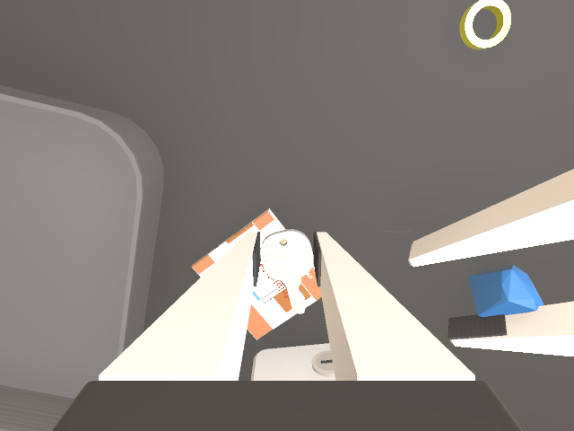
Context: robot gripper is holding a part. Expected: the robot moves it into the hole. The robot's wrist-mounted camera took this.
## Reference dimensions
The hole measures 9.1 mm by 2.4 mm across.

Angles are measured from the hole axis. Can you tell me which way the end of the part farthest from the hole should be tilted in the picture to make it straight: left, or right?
Right

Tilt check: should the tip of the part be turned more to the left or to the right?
left

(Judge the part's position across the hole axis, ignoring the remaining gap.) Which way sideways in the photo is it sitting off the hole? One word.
left

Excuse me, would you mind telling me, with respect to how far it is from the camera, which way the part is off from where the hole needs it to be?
Too far from the camera

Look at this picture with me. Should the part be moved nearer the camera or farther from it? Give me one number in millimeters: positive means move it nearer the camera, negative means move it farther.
+4.4 mm

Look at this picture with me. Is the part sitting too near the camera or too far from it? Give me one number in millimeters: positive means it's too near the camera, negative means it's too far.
-4.4 mm
